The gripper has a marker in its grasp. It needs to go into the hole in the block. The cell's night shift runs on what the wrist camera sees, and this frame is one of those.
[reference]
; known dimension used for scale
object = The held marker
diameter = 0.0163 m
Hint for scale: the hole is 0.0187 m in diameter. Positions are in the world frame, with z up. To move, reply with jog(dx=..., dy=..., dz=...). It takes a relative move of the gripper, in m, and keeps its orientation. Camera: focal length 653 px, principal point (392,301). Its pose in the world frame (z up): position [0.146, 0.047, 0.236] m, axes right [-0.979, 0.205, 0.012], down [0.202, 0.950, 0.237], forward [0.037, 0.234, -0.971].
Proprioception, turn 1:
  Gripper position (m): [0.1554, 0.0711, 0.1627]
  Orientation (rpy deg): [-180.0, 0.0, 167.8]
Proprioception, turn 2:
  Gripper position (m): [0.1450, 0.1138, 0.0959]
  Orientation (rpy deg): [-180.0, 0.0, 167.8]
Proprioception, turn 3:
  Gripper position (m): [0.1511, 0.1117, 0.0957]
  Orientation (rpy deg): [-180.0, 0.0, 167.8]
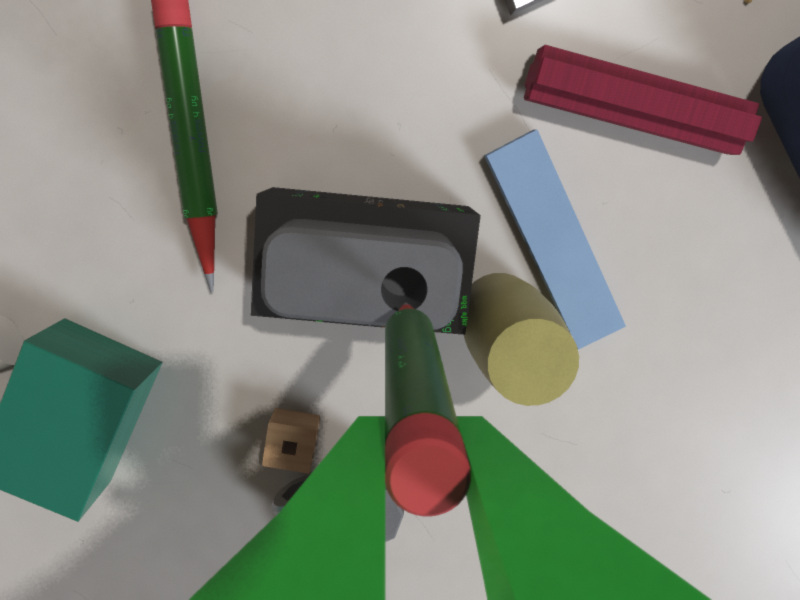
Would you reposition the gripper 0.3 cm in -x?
jog(dx=-0.0030, dy=0.0000, dz=0.0000)

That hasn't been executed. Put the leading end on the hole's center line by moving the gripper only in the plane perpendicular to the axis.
jog(dx=-0.0006, dy=-0.0042, dz=0.0000)

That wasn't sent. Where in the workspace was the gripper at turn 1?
[0.1554, 0.0711, 0.1627]
